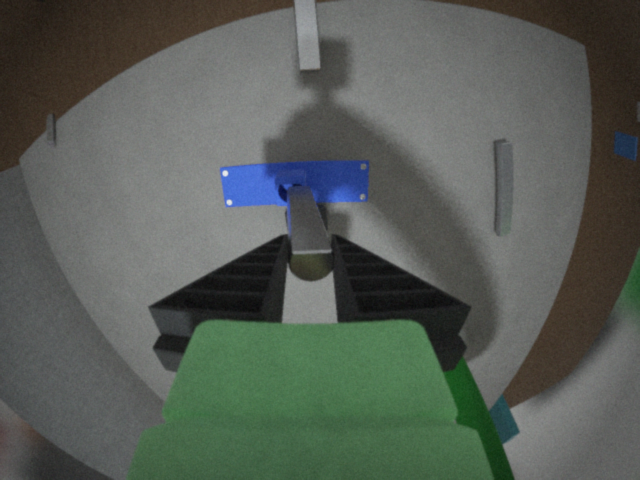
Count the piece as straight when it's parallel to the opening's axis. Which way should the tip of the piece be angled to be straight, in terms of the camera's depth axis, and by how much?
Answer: Toward the camera, 1.9°
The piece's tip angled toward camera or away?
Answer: away
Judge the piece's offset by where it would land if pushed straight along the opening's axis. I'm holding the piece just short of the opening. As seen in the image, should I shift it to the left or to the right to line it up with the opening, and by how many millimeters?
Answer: To the left, 7.1 mm
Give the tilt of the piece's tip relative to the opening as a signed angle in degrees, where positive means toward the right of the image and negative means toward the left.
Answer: -4.7°
